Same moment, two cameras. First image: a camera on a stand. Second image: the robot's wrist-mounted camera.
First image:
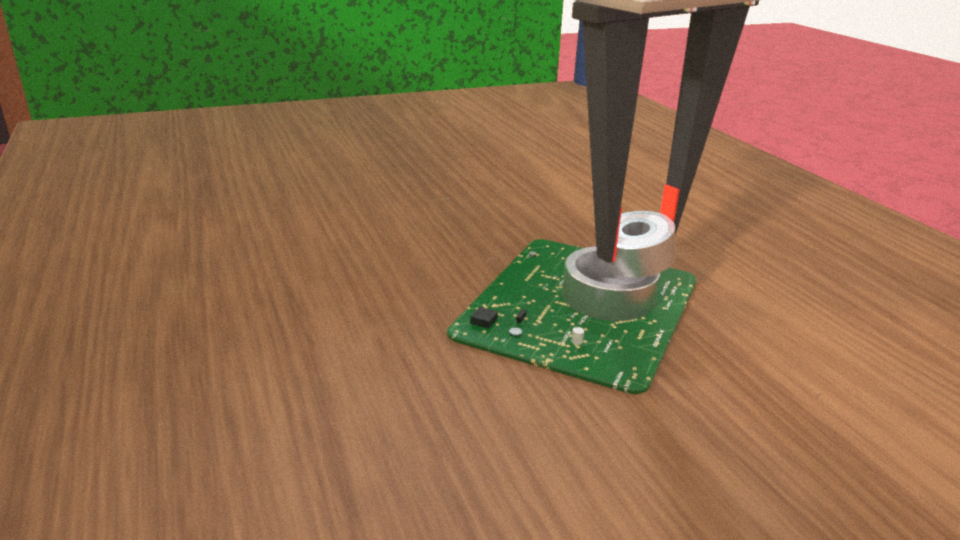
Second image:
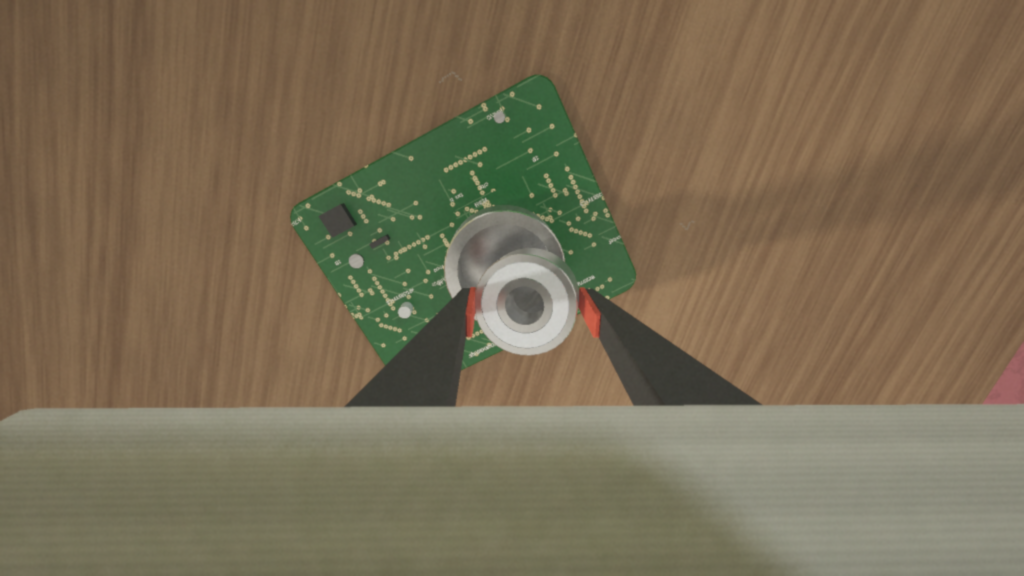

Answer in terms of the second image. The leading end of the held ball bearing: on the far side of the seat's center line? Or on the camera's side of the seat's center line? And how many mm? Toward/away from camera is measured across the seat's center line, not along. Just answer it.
8.6 mm to the far side
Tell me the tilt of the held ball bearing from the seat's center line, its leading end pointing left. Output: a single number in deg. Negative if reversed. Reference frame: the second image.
-11
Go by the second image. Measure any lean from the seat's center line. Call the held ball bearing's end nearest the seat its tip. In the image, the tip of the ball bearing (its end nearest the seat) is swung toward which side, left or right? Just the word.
right
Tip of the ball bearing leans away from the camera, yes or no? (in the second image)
Yes
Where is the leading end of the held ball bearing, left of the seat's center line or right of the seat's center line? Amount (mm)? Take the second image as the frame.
7.7 mm right
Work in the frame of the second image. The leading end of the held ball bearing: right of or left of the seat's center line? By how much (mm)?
7.7 mm right
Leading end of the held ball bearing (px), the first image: (638, 257)
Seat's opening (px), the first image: (612, 266)
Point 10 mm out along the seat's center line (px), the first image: (614, 247)
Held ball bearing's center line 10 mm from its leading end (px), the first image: (637, 238)
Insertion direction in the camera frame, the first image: [-0.03, 0.88, 0.48]
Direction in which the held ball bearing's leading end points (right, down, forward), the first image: [0.19, 0.83, 0.52]
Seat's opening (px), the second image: (505, 271)
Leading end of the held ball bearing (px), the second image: (531, 295)
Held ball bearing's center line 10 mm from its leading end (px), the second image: (526, 302)
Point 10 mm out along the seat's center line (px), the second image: (505, 279)
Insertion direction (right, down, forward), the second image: [-0.03, -0.30, 0.95]
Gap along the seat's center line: 5.4 mm
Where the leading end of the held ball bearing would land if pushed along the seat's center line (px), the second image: (529, 290)
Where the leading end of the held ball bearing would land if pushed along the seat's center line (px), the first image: (637, 267)
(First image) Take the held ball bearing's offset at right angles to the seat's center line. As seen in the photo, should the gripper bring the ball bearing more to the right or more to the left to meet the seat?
It should bring it more to the left.
